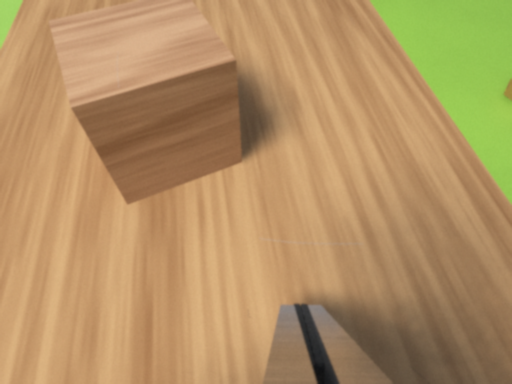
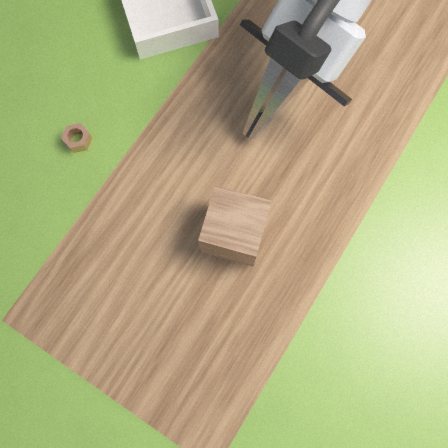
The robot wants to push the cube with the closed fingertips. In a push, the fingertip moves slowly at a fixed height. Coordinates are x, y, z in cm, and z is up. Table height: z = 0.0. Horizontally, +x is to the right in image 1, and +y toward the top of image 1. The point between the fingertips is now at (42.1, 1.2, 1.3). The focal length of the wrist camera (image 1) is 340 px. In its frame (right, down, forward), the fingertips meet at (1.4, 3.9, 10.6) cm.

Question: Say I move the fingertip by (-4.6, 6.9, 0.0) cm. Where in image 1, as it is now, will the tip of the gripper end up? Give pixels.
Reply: (181, 148)

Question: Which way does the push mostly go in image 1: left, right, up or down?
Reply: up

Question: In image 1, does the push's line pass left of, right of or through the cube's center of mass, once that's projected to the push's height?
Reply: Through it

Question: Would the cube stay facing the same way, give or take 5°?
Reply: Yes

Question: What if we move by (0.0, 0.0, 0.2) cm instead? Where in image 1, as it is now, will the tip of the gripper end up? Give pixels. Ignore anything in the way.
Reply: (300, 313)

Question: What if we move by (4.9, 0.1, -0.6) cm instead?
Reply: (449, 317)

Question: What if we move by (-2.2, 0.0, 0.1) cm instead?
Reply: (230, 314)

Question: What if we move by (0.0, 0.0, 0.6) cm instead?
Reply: (302, 309)
